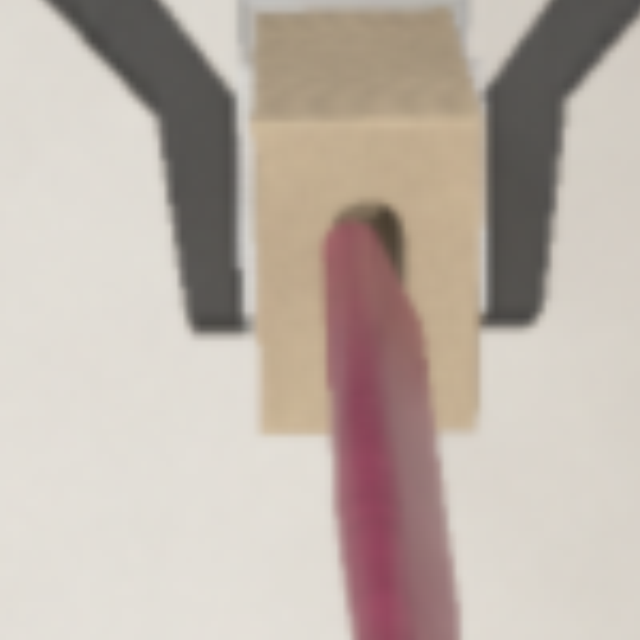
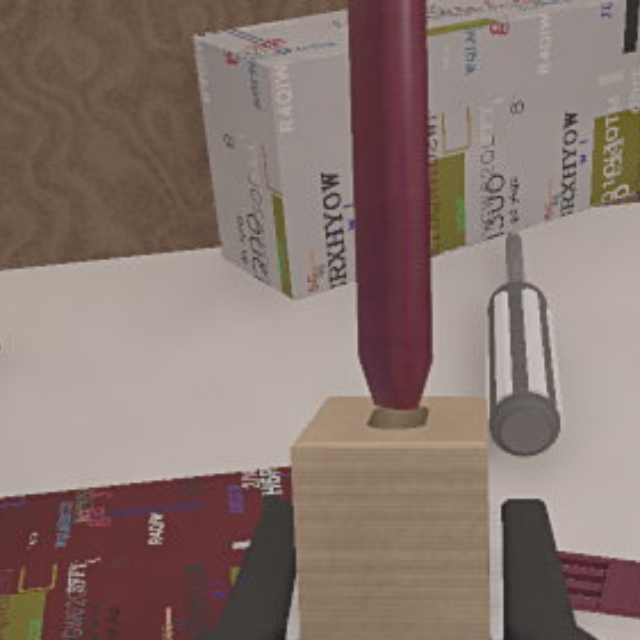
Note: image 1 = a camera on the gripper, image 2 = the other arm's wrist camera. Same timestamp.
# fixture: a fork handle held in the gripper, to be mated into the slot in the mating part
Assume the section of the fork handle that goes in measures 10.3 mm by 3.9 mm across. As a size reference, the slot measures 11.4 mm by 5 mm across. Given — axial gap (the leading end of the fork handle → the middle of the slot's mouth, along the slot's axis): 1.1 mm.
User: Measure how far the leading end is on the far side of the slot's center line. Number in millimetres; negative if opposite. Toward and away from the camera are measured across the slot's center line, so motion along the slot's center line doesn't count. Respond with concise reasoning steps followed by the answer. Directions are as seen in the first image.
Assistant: The first image: leading end at (370, 267), slot at (368, 283)
The second image: leading end at (396, 406), slot at (398, 416)
Let g be the gap along the axis, d the offset away from the first image's camera, and s the offset to the right in the first image
s ≈ 0.2 mm
In the first image it looks -1.0 mm out along the axis: 0.3 g + 0.95 d = -1.0
In the second image it looks 0.8 mm out along the axis: 0.98 g + 0.18 d = 0.8
Solving: g = 1.1 mm, d = -1.4 mm
Final answer: -1.4
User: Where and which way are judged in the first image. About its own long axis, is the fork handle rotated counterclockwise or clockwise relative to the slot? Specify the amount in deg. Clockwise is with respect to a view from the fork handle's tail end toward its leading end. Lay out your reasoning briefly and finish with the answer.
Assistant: Across its leading end, its midline runs from (354, 275) to (385, 260)
Matched to the slot, that would run from (353, 268) to (387, 267)
So it's rolled about 26° counterclockwise
Final answer: 26° counterclockwise
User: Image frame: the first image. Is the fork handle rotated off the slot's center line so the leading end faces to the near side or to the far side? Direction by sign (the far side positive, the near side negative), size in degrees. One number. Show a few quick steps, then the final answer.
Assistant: If it were straight, the fork handle would be seen about 17° from end-on
It's seen about 22° from end-on
Its tail end leans 22 - 17 = 5° to the far side, so its leading end points to the near side
Final answer: -5
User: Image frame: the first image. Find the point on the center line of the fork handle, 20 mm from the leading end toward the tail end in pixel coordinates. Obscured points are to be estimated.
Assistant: (382, 395)
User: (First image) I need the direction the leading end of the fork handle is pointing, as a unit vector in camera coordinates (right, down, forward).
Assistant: [-0.01, -0.58, 0.82]
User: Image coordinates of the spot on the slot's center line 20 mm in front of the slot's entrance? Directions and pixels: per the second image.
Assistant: (392, 173)
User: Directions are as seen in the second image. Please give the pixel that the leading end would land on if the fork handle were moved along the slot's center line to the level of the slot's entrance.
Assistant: (396, 419)
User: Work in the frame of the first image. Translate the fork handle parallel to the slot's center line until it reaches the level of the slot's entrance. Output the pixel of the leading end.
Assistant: (369, 262)
